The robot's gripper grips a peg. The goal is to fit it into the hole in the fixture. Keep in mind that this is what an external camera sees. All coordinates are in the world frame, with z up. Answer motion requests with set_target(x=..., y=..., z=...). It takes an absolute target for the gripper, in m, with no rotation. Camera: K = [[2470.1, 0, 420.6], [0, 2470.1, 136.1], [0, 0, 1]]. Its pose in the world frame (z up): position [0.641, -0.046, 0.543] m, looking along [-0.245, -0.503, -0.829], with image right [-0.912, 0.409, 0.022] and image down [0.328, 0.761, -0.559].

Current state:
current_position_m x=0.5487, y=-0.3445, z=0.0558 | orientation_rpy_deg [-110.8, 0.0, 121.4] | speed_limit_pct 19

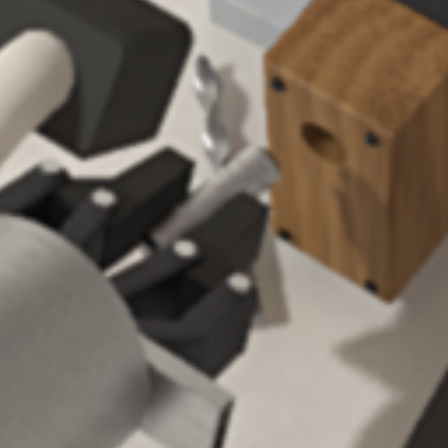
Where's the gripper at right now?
x=0.5487, y=-0.3445, z=0.0558
